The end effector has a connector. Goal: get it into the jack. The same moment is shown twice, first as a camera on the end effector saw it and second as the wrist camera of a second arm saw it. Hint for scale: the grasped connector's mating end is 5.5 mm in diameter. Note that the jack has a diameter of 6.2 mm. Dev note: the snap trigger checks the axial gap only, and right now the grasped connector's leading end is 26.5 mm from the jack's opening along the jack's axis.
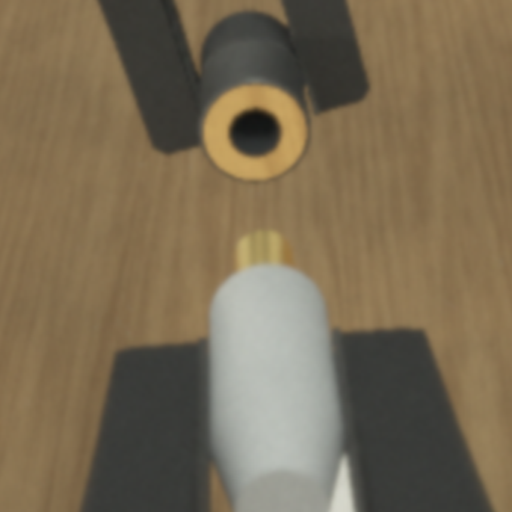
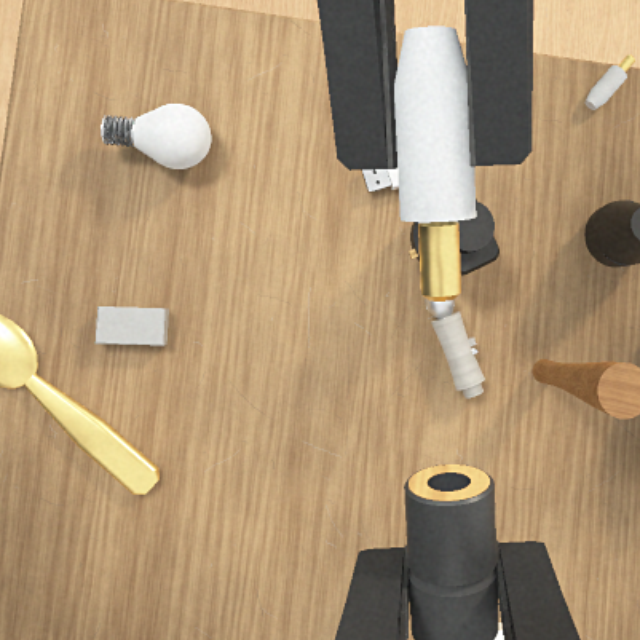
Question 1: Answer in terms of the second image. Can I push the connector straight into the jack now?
Yes. It's lined up and straight, so guide it straight in.

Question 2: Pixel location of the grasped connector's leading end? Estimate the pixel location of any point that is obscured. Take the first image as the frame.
(263, 252)

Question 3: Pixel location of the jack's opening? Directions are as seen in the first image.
(255, 132)

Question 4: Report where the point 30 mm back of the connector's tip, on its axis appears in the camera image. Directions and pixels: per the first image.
(278, 460)

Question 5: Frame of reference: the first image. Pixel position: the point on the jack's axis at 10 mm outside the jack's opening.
(258, 173)

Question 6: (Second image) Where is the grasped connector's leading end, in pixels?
(441, 298)

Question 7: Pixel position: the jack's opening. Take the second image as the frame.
(449, 481)

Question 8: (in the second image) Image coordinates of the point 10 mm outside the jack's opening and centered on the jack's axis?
(446, 414)

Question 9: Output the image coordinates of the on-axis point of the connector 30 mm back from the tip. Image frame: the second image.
(432, 72)

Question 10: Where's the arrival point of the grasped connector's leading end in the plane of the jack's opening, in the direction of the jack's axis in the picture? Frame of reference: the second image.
(449, 481)

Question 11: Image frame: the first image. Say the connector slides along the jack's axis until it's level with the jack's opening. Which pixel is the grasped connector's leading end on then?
(255, 132)
